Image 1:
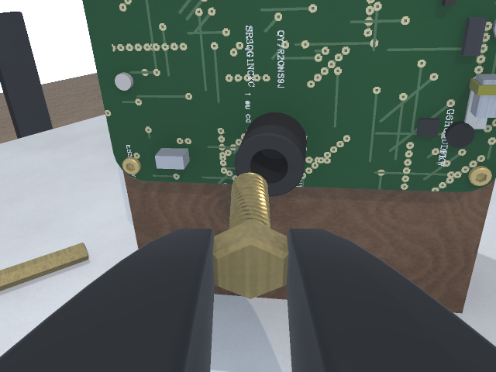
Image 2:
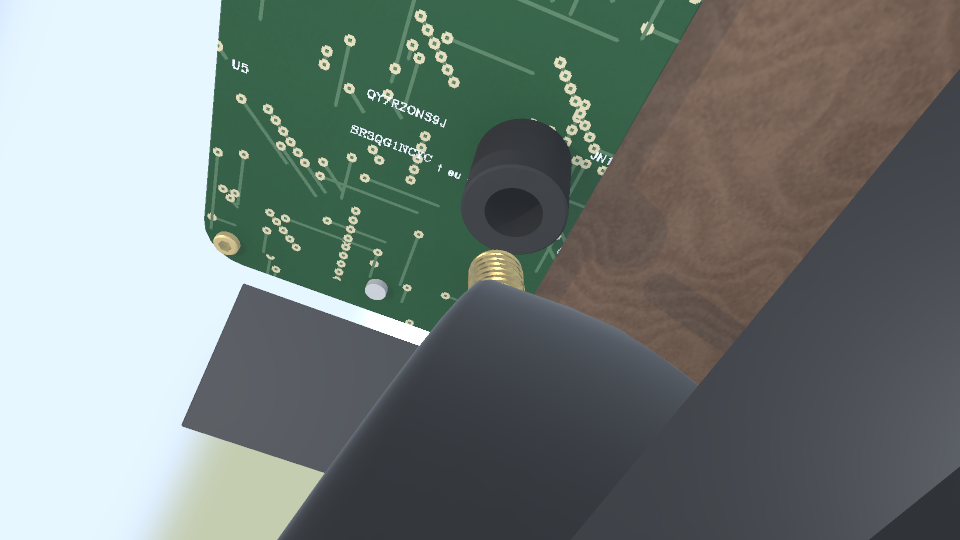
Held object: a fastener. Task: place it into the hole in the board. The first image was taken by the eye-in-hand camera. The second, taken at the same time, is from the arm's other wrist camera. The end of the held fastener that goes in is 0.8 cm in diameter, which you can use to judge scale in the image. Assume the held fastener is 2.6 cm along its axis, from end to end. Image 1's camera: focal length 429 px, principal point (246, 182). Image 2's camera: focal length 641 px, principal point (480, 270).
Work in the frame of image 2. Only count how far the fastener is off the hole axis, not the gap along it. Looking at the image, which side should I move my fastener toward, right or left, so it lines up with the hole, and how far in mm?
Right, 1.0 mm

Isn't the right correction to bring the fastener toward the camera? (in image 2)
Yes

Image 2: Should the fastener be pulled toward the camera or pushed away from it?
pulled

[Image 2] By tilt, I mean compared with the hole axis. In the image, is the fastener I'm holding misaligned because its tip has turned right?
No

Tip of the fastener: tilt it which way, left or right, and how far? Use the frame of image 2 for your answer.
7° to the right

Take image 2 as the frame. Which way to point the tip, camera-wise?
Toward the camera.

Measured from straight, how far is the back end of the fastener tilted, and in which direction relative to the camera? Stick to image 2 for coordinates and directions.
8°, toward the camera

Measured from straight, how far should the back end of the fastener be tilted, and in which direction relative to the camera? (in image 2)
8°, away from the camera
